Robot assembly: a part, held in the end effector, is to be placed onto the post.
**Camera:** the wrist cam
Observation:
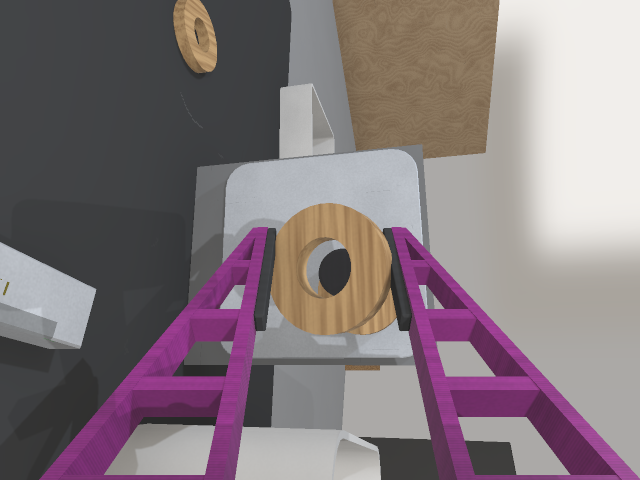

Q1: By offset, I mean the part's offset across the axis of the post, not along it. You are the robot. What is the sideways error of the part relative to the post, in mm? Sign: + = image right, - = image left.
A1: -0.7 mm
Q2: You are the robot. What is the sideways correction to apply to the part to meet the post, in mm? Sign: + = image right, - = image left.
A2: +0.7 mm
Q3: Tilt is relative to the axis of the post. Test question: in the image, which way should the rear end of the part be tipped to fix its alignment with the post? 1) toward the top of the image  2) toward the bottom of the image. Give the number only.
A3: 1
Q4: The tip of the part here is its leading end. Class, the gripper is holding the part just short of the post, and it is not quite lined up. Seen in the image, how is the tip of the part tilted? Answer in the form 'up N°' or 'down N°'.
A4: up 4°
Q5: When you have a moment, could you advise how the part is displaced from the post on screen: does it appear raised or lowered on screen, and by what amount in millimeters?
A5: Lowered, 1.2 mm
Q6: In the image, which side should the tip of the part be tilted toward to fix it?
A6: Left
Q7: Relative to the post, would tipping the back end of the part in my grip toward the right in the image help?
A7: Yes
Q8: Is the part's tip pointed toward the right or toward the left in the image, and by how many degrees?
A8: Toward the right, 14°
